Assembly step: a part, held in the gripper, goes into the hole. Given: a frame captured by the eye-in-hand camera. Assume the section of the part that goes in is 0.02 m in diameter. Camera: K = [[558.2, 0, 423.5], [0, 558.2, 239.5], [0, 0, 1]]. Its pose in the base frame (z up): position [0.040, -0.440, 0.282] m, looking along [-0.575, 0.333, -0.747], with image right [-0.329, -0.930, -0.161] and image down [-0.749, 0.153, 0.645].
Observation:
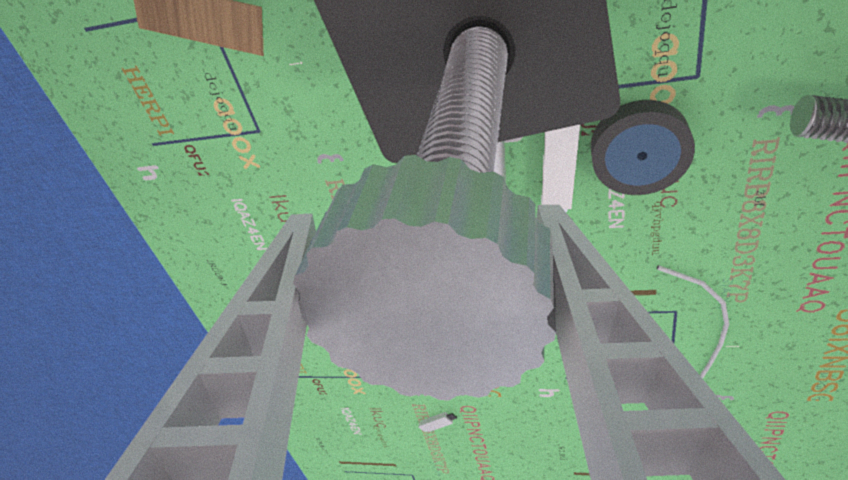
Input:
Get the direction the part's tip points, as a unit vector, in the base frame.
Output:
[0.00, 0.00, -1.00]

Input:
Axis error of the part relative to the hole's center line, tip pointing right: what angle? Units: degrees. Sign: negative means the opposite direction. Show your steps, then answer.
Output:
Tip at (479, 54)
50 mm back along its center line: (463, 125)
If it were straight, that would be at (463, 125)
The difference has a component of 0.1 px right
At about 3.58 px/mm, that's 0.1 / 3.58 = 0.0 mm
Its rear end leans asin(0.0 / 50) = 0° that way
Answer: 0

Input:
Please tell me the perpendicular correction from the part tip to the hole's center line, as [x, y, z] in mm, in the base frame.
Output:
[0.5, 0.0, 0.0]
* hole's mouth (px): (478, 52)
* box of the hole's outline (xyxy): [448, 22, 509, 81]
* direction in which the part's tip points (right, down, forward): [0.16, -0.64, 0.75]
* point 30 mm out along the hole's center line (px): (470, 91)
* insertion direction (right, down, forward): [0.16, -0.64, 0.75]
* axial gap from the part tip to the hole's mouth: 0.2 mm
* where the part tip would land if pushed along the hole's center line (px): (479, 53)
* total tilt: 0°
